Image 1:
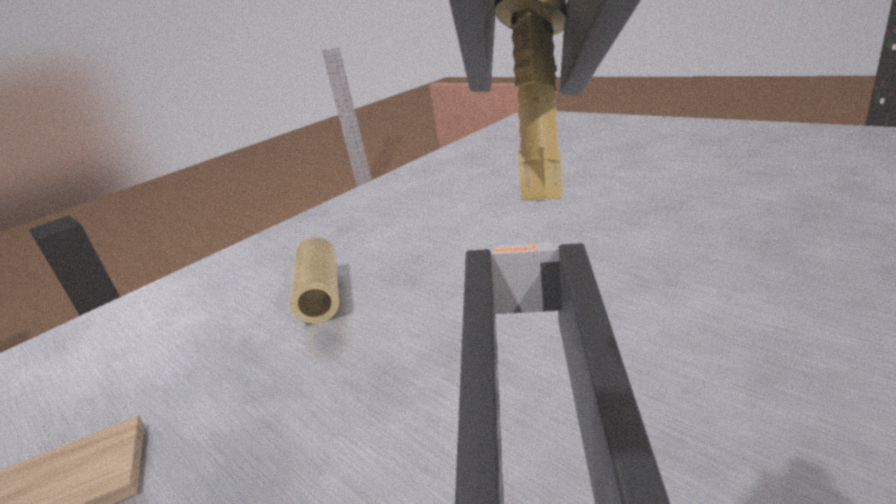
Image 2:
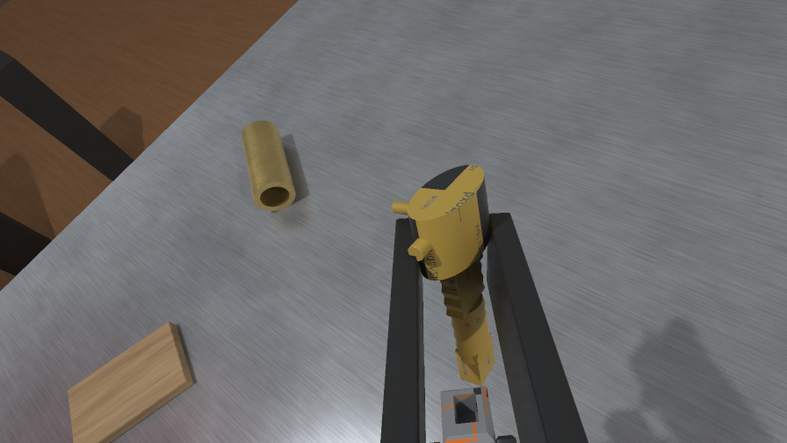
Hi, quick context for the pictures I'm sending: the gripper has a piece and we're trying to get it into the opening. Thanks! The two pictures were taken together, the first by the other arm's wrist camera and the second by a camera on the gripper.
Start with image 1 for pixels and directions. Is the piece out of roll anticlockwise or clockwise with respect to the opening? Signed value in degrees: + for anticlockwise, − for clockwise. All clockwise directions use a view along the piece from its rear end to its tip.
-31

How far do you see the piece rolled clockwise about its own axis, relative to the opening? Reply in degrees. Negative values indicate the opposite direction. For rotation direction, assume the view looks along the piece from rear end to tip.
31

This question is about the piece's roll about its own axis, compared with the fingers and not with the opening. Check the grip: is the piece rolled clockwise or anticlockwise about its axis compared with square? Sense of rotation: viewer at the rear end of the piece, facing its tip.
clockwise

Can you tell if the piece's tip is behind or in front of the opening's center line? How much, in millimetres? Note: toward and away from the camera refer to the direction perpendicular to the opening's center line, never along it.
4.5 mm behind

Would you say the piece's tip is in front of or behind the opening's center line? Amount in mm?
4.5 mm behind
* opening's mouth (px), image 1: (523, 243)
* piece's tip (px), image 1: (542, 199)
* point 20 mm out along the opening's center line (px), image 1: (517, 164)
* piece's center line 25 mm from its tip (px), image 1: (537, 103)
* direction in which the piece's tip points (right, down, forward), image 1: [0.06, 1.00, 0.02]
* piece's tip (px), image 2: (478, 371)
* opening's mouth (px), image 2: (465, 408)
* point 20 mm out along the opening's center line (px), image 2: (455, 363)
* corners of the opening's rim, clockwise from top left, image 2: (453, 395), (475, 393), (479, 421), (455, 424)
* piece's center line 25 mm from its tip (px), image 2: (467, 310)
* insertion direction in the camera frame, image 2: [0.22, 0.85, 0.47]
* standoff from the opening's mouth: 11.0 mm
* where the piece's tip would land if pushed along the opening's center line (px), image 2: (482, 395)
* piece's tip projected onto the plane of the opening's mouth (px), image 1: (544, 242)

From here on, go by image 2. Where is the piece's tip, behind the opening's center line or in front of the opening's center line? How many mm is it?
3.8 mm behind

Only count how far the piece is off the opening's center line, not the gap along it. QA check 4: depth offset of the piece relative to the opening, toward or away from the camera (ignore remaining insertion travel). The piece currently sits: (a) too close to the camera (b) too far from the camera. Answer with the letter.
b
